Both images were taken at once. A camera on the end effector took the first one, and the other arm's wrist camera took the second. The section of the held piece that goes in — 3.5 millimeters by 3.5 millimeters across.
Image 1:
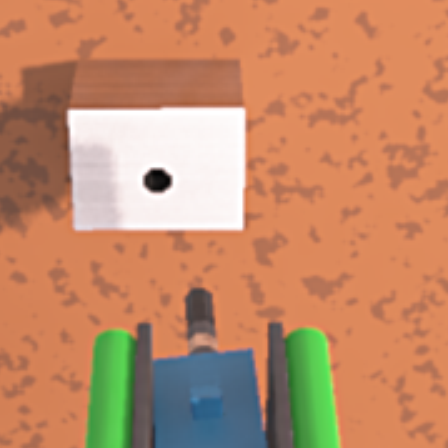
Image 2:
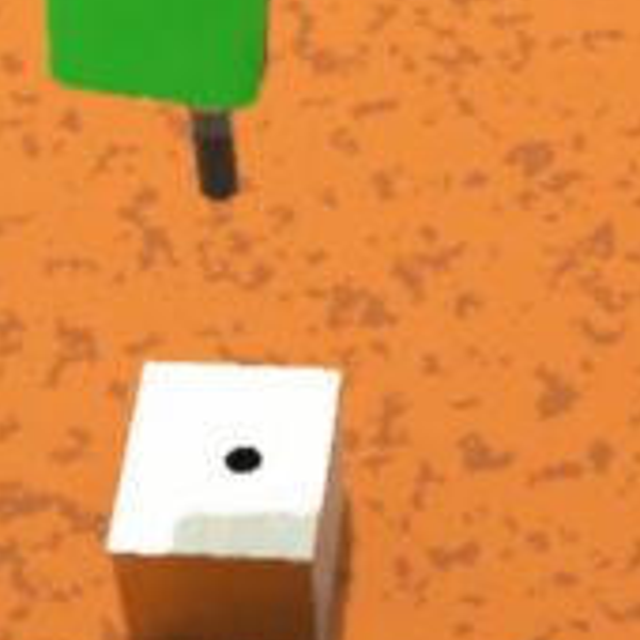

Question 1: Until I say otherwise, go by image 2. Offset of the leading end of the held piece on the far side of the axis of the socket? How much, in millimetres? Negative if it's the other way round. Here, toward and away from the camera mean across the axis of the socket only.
5.7
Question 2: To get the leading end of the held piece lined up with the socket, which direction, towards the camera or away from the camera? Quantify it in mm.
Towards, 5.7 mm
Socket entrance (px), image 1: (157, 181)
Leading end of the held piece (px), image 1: (198, 298)
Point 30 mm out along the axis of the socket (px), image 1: (151, 307)
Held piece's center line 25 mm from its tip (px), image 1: (210, 438)
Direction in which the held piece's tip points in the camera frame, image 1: [-0.05, -0.39, 0.92]
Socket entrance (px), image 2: (243, 459)
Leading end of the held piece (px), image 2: (219, 189)
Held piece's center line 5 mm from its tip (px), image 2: (214, 142)
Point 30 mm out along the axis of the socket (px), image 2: (213, 224)
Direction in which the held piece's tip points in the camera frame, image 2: [0.04, 0.56, 0.83]
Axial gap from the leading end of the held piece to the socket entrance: 28.8 mm
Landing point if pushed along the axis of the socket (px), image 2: (247, 416)
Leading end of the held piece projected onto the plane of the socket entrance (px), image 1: (197, 178)
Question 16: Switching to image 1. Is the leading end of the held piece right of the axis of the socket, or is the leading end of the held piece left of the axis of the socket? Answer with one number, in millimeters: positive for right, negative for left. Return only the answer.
5.8
